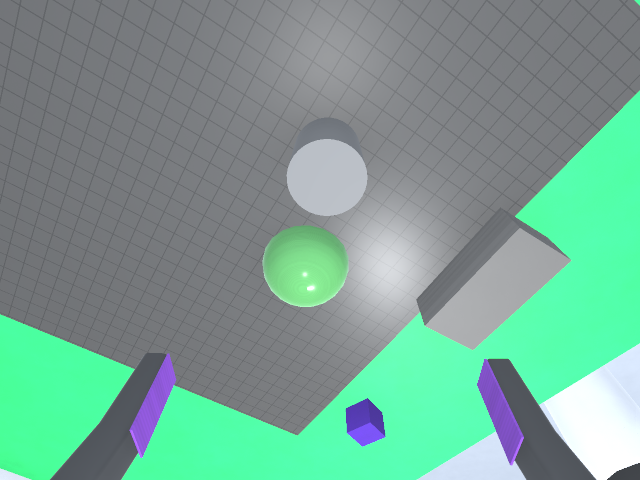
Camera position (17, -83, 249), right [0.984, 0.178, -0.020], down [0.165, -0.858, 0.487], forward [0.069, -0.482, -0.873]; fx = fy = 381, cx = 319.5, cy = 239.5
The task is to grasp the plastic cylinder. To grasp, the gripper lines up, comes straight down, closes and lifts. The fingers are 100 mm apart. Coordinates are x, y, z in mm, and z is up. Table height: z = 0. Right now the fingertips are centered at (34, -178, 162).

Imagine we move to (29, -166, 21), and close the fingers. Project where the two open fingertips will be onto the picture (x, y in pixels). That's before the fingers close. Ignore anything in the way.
(244, 180) and (402, 181)

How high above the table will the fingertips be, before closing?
21 mm

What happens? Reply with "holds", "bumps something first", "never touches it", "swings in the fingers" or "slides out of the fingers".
holds
